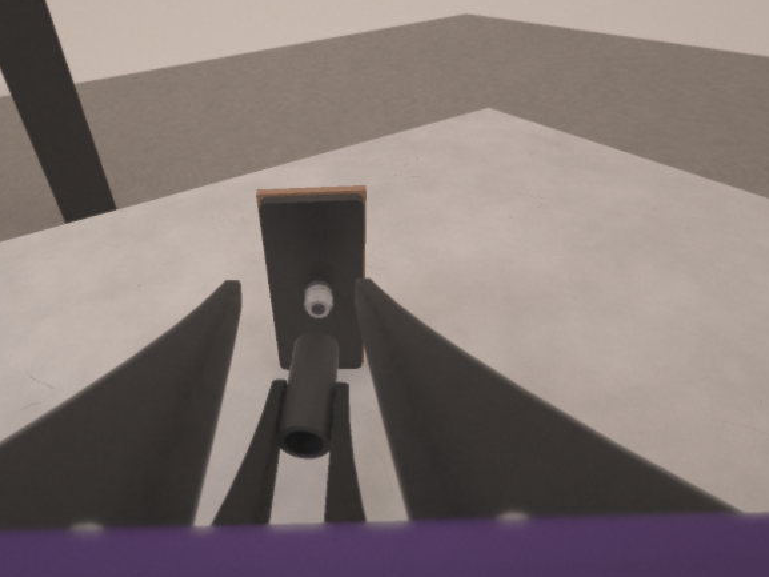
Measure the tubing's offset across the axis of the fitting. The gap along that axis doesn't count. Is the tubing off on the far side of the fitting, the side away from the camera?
Yes

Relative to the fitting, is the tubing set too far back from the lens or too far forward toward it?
Too far back from the lens, 1.5 mm.

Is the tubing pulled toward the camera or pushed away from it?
pushed

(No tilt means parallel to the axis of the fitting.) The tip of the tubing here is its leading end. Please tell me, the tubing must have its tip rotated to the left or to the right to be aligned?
To the left.

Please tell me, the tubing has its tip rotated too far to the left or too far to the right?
Too far to the right.
